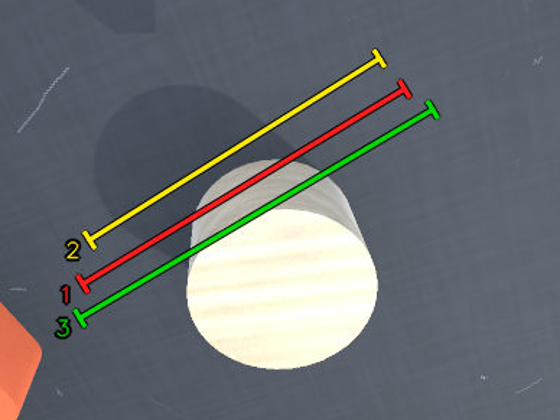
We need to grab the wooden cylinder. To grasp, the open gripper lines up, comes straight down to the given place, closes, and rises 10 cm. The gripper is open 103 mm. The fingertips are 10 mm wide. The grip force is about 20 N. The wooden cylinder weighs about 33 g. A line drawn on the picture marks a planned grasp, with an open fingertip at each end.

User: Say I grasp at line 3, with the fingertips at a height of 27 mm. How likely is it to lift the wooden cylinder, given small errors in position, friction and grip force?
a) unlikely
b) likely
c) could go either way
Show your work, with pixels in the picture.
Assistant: Open fingertips: [79, 318] and [432, 109]
Way in: clear.
The fingers overlap it by 5 mm from their tips.
They meet a corner or a slope.
That's too steep for friction to hold.
Answer: a
